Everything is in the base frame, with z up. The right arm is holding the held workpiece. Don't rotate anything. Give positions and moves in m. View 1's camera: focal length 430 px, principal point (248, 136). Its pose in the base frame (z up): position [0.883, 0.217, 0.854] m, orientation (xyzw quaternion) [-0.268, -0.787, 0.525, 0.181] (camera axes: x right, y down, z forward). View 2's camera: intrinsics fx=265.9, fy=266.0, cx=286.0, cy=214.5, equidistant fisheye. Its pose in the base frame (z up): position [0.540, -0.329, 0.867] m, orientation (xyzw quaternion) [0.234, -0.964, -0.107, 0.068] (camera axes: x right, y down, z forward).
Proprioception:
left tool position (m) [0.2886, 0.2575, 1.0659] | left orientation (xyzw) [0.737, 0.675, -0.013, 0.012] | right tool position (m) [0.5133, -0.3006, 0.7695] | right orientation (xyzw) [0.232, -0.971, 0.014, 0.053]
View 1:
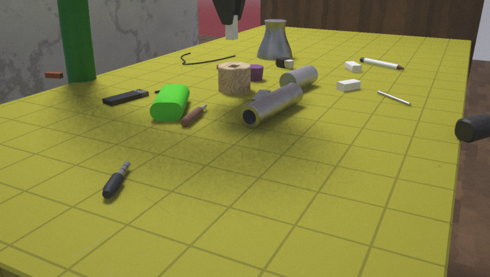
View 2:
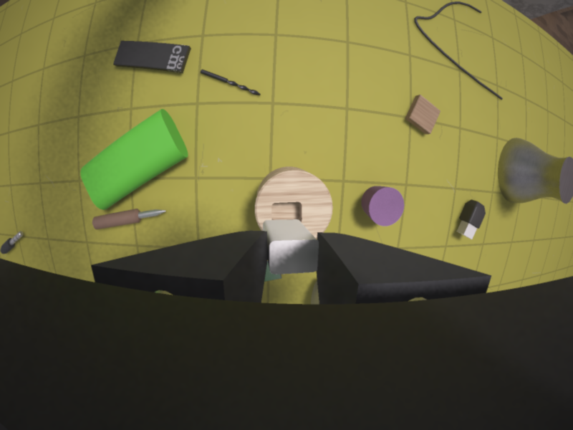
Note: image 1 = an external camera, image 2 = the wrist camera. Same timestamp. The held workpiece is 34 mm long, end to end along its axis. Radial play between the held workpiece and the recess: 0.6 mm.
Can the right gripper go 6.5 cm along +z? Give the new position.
[0.5133, -0.3006, 0.8345]
